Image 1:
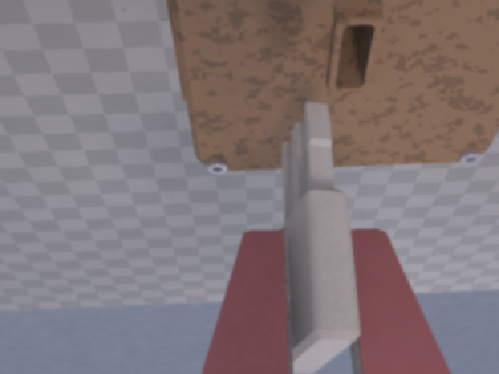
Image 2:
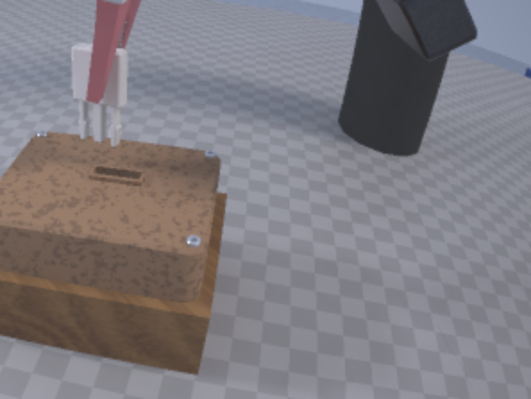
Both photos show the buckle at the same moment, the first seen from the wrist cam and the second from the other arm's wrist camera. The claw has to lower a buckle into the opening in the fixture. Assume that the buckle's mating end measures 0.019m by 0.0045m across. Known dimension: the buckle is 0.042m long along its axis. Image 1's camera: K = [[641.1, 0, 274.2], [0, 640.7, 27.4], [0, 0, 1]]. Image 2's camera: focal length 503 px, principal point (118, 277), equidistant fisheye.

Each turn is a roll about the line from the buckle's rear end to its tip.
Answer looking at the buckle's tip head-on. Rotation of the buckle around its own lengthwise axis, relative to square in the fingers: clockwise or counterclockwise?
counterclockwise
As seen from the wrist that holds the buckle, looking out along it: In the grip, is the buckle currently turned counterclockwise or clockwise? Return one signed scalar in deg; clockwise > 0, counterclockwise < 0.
15
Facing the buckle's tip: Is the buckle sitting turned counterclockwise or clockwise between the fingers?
counterclockwise
